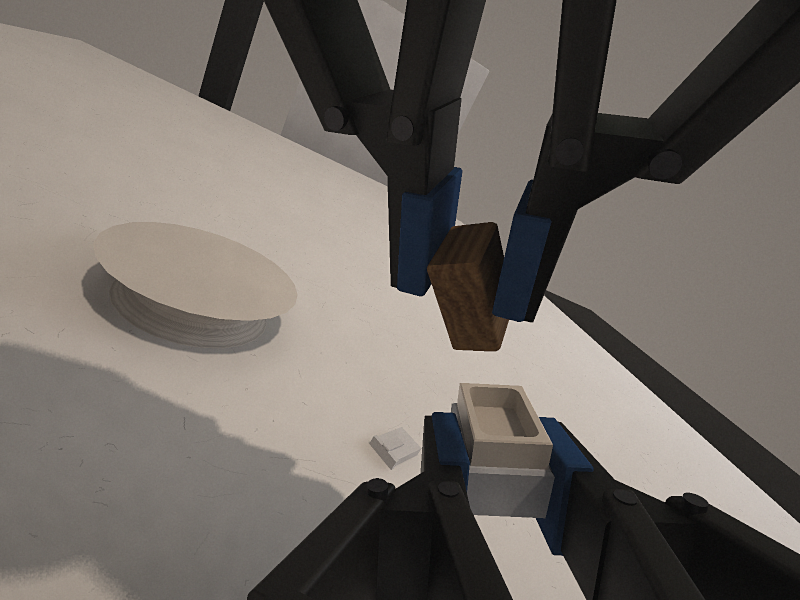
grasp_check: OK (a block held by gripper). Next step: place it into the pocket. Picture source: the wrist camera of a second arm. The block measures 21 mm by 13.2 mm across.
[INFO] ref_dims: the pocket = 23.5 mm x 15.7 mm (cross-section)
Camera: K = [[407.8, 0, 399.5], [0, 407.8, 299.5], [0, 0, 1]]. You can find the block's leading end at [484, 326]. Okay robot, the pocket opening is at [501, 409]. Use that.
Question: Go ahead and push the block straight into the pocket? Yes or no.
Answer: No. Tilt the block's back end 16° to the right and 19° further from the camera, pivoting on its leading end. Twist it 25° anticlockwise, as seen from its back end. Move the block 8 mm to the right and 4 mm nearer to the camera. Then guide it straight in.

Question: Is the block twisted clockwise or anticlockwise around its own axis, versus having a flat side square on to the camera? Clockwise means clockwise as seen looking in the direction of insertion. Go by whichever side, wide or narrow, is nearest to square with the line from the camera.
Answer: clockwise
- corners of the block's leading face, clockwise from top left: [473, 305], [511, 305], [497, 351], [455, 349]
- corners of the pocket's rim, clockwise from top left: [467, 386], [517, 388], [541, 437], [481, 434]
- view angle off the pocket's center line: 57°
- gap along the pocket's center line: 23 mm
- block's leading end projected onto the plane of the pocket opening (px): [475, 397]
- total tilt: 25°
